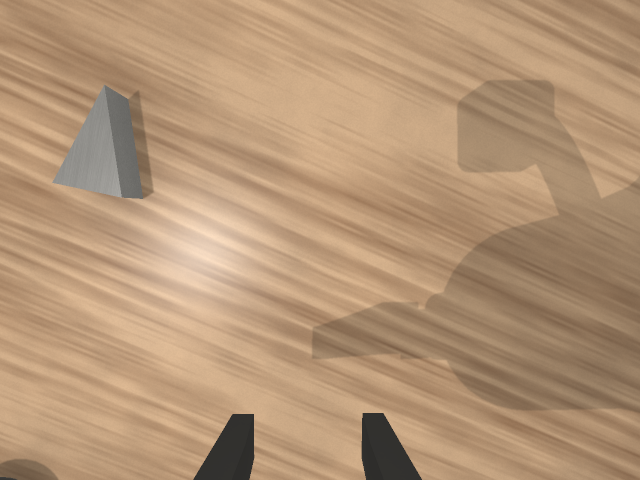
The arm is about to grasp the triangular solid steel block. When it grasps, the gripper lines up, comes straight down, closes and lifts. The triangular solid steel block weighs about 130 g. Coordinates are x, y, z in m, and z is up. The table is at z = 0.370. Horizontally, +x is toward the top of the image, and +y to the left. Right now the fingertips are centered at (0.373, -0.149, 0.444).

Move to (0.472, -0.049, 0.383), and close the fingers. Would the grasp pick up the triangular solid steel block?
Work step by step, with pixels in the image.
Open fingertips: (60, 164) and (138, 165)
Their height above the table: 0.013 m
Way in: clear.
The fingers overlap it by 0.009 m from their tips.
Width at the pads: 0.029 m
Once gripped, the pads press on it about 20° from head-on.
Weight: about 130 g
Center of mass: (106, 158), 0.004 m horizontally from the middle of where it's gripped
The pads can hold that.
Answer: Yes.
